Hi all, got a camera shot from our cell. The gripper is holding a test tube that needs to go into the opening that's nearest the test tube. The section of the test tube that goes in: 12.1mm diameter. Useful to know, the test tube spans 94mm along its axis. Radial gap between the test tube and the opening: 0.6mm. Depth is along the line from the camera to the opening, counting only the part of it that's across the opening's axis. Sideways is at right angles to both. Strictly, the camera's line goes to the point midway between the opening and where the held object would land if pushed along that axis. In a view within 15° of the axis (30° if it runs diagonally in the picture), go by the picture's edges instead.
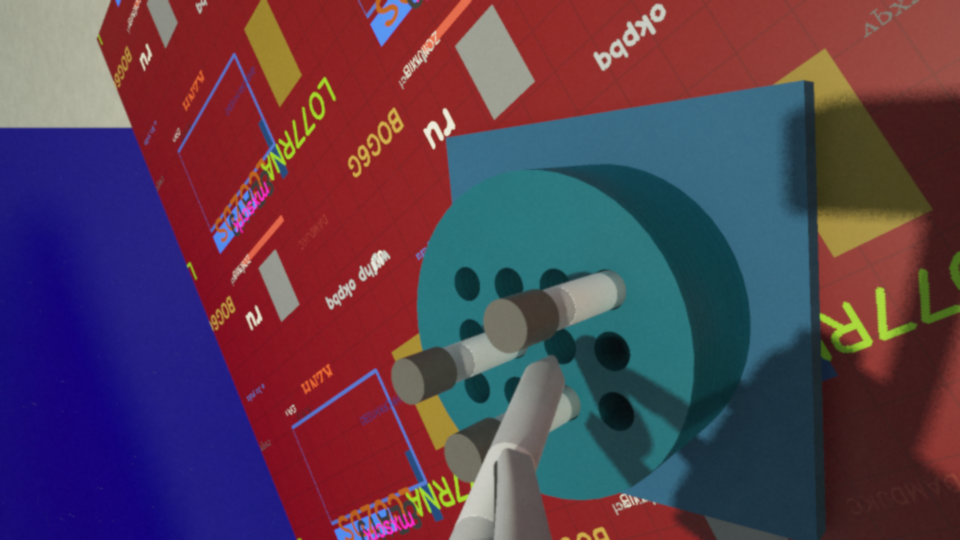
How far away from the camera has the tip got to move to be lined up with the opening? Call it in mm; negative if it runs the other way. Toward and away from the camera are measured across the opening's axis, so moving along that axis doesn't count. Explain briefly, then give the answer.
Tip at (551, 359), opening at (611, 351)
Gap along the axis ≈ 26.0 mm
Pushed straight in, it lands at (597, 339)
Its miss has a component of 7.2 px away from the camera
Scale that way ≈ 2.56 px/mm
Offset = 7.2 / 2.56 = 2.8 mm
Final answer: -2.8

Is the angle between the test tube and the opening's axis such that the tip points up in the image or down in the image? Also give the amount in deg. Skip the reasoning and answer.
up, 23 deg

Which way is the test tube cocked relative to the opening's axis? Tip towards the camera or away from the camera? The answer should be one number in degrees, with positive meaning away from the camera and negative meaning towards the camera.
12

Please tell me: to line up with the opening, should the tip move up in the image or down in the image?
down

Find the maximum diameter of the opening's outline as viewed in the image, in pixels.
42 px

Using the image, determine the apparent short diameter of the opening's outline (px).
34 px

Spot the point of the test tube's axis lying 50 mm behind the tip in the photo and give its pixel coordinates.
(507, 473)

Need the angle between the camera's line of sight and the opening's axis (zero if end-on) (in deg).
34 deg

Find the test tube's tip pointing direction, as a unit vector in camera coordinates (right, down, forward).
[0.30, -0.41, 0.86]

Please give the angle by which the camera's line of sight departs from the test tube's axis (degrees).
34 deg

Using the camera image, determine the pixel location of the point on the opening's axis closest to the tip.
(566, 373)
